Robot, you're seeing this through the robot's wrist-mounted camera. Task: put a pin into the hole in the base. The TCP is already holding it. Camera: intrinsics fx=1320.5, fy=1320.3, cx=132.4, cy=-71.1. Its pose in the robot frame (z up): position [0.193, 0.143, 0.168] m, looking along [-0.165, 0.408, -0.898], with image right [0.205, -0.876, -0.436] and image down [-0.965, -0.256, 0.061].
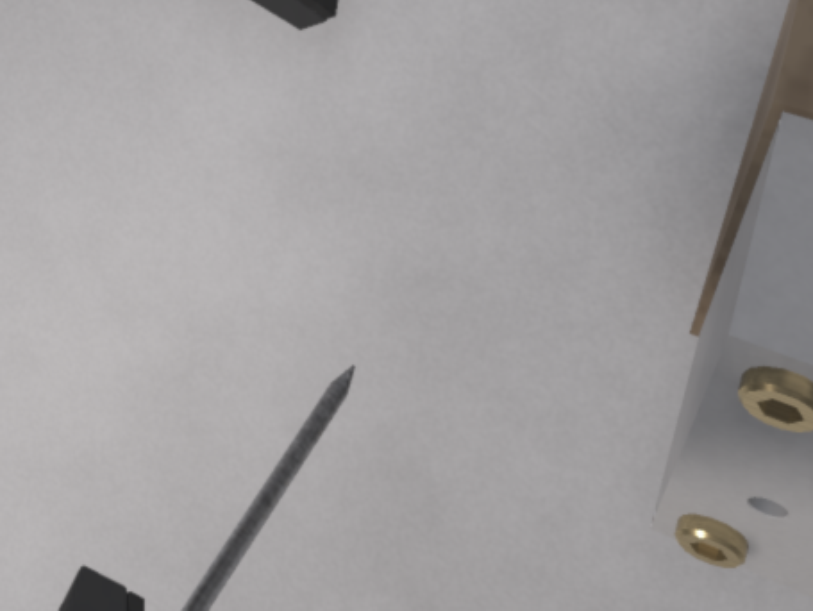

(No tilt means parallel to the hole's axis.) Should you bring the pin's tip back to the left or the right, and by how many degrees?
The left, 8°
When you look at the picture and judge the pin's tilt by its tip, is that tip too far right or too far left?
The tip is too far right.
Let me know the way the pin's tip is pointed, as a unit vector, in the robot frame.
[0.60, -0.15, -0.79]
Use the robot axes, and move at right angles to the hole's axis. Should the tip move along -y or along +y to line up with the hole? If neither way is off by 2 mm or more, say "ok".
-y
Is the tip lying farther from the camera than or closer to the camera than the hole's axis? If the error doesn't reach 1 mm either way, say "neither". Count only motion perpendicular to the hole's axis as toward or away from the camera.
Closer
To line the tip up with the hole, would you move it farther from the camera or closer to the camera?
Farther
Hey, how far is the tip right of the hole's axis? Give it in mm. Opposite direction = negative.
-40
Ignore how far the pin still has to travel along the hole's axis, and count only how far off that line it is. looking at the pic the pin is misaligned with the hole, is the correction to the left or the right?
to the right
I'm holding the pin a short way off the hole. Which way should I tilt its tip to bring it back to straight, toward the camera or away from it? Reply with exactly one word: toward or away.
toward
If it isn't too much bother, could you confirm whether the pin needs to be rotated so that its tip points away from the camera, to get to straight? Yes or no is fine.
No
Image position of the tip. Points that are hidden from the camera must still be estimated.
x=354, y=365
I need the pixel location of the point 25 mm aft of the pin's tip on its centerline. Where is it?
x=215, y=579
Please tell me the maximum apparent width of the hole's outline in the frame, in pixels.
41 px
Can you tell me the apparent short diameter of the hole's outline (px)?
15 px
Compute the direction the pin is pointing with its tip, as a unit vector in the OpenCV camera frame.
[0.59, -0.59, 0.55]
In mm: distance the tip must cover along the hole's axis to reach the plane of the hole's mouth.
7 mm
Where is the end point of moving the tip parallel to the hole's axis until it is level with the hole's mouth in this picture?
x=378, y=307
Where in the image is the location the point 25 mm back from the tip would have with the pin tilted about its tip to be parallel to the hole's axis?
x=251, y=607
